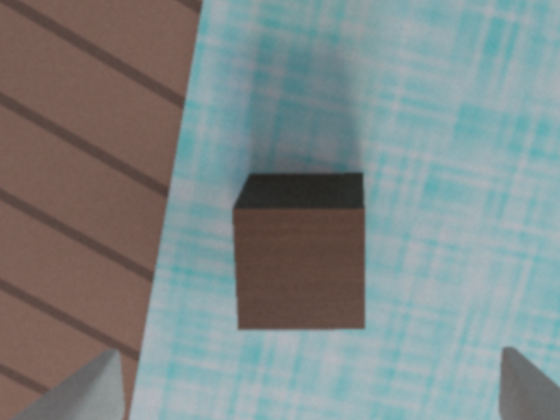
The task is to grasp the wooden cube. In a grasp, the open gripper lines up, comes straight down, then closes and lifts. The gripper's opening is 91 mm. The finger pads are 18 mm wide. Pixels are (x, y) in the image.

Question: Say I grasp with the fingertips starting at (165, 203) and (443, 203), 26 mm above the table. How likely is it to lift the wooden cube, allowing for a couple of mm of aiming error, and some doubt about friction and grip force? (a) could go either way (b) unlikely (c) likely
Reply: c
